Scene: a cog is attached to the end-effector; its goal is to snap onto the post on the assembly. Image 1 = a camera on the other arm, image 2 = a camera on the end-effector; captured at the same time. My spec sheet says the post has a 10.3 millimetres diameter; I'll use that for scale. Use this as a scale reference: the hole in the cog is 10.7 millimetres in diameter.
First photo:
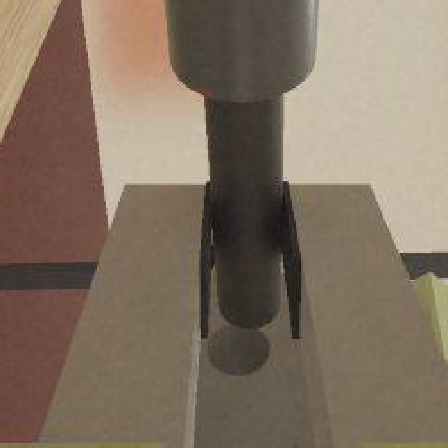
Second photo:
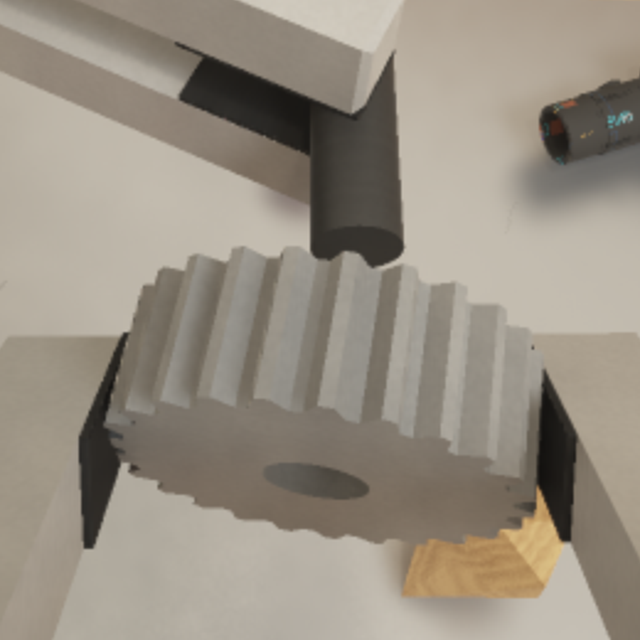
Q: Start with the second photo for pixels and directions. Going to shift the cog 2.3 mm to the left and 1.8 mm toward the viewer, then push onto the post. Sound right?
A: Not yet. That move goes the wrong way. Tilt the cog's rear end 10° to the right, pivoting on its leading end. Shift the cog 2.3 mm to the right and 1.8 mm toward the viewer. Then push it straight on.
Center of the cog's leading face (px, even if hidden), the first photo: (238, 348)
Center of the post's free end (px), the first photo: (249, 300)
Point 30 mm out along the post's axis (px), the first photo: (251, 397)
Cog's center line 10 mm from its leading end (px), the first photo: (239, 389)
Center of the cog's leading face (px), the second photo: (338, 345)
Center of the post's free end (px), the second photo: (357, 248)
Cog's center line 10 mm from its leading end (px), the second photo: (322, 438)
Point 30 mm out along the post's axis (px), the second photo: (365, 535)
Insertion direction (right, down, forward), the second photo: [-0.02, -0.83, 0.56]
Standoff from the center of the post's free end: 10.4 mm
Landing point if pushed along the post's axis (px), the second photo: (336, 256)
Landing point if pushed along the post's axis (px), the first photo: (236, 312)
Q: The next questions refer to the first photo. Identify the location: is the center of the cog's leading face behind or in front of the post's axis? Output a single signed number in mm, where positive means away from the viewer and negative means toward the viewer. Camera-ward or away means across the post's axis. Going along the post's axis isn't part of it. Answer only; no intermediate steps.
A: -2.0
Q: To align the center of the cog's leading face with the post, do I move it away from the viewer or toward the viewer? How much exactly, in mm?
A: 2.0 mm away
